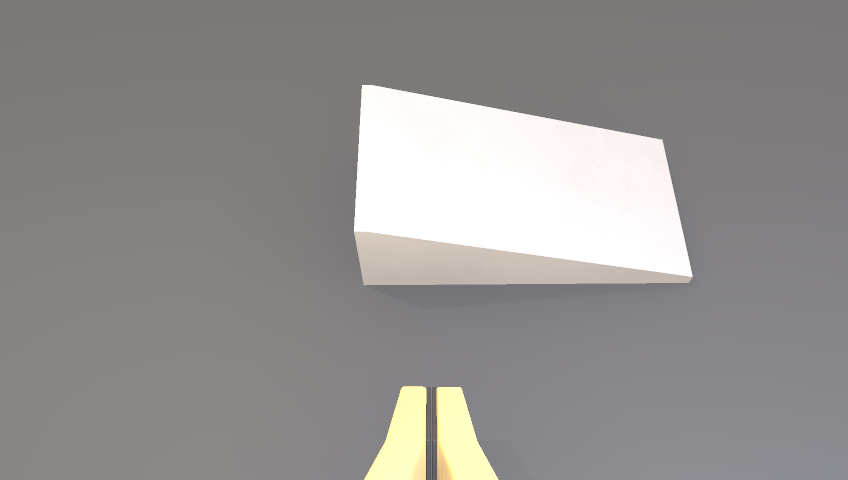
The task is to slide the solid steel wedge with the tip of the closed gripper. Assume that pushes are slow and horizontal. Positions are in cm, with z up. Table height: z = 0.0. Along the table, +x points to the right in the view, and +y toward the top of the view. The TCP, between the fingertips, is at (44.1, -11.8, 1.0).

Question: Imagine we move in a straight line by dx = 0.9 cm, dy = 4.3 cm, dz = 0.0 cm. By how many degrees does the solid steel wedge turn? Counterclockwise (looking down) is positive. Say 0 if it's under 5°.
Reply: 0

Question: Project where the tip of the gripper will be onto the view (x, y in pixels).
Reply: (472, 236)

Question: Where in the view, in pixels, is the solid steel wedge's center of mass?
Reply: (482, 193)

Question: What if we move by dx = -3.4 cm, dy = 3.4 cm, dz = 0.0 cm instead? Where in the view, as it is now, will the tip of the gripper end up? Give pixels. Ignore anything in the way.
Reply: (275, 274)
